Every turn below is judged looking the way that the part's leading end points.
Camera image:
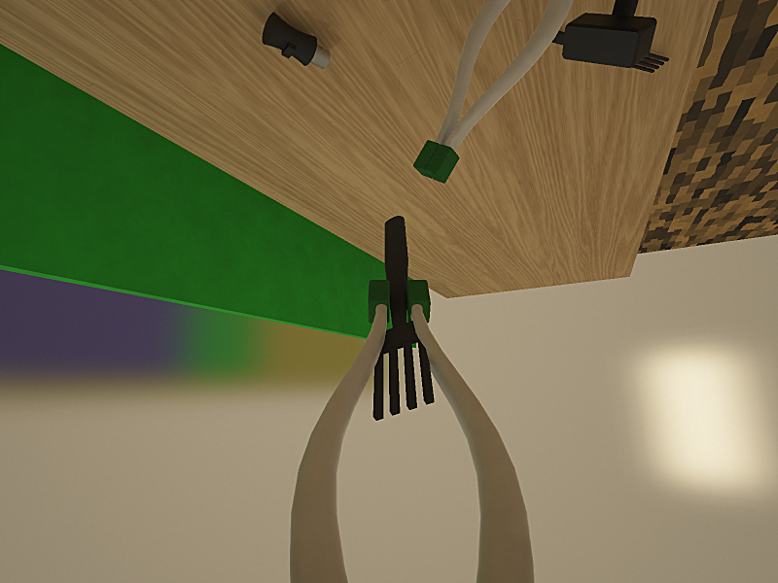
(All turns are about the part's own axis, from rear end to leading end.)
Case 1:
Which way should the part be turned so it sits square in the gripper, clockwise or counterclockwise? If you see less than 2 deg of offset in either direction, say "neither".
clockwise
